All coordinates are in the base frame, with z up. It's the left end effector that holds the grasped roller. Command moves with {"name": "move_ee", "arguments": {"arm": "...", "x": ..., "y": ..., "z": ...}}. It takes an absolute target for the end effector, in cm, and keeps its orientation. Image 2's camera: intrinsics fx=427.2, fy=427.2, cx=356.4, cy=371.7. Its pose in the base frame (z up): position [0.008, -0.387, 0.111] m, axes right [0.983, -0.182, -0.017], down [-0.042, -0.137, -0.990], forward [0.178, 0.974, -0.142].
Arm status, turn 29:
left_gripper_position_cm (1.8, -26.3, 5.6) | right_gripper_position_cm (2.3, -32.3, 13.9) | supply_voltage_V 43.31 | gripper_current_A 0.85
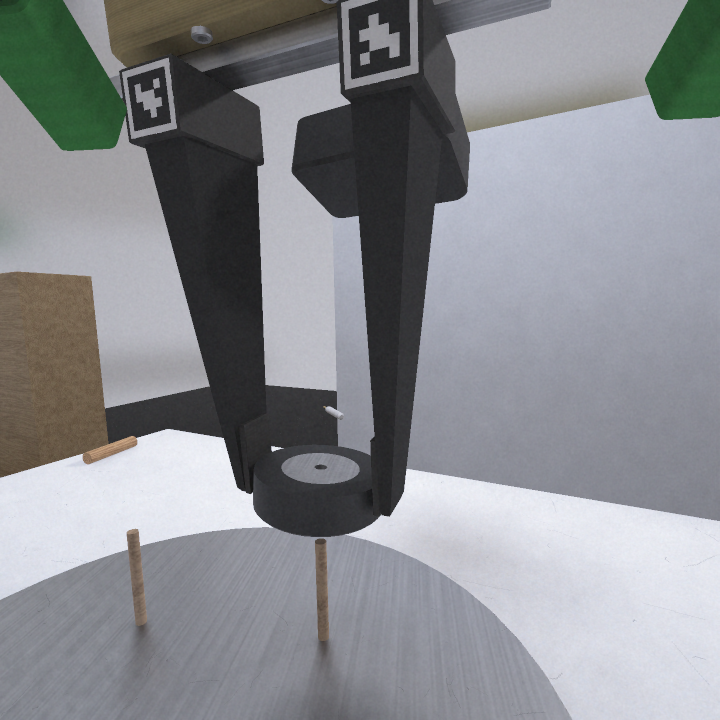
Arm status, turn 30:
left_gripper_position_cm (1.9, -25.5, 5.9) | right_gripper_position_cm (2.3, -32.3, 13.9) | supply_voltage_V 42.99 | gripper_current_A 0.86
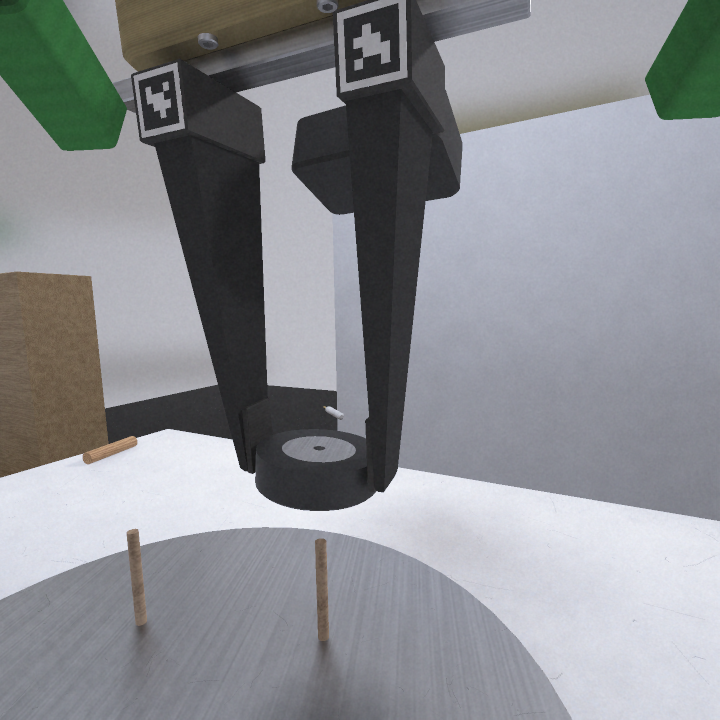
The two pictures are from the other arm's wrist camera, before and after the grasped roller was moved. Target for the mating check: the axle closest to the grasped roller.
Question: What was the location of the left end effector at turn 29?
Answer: (1.8, -26.3, 5.6)

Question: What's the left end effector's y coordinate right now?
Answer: -25.5 cm
